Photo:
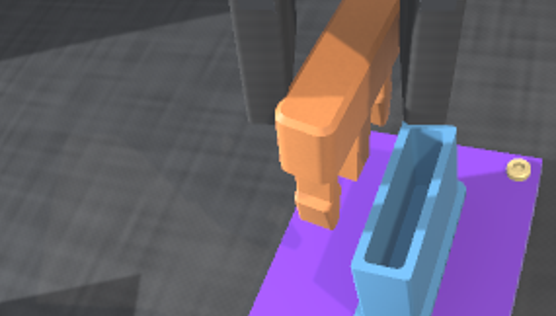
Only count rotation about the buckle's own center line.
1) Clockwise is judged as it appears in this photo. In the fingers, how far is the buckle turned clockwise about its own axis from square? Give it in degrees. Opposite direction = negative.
22
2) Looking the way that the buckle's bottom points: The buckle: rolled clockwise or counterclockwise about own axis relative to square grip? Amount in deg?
22° clockwise
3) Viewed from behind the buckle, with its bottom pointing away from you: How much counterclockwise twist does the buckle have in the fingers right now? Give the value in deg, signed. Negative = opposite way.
-22
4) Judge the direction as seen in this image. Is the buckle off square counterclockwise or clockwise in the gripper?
clockwise
